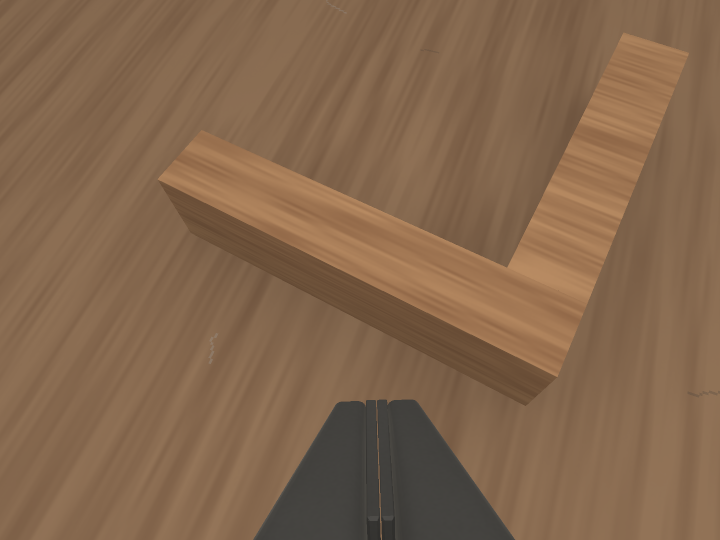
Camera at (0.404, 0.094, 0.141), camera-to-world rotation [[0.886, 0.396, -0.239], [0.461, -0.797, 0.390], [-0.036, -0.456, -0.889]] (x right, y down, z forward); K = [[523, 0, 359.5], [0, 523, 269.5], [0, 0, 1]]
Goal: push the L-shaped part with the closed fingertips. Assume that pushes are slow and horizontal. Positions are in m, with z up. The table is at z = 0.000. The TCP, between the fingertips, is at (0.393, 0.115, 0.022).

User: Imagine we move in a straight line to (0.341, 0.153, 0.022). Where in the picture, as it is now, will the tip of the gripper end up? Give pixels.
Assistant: (268, 205)

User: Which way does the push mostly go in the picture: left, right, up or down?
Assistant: up

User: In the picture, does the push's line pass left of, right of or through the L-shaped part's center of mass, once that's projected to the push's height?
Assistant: Left of it

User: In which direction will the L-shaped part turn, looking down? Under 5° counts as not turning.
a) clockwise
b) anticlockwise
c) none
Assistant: a

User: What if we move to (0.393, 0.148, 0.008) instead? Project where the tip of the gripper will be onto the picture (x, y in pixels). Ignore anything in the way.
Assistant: (432, 318)
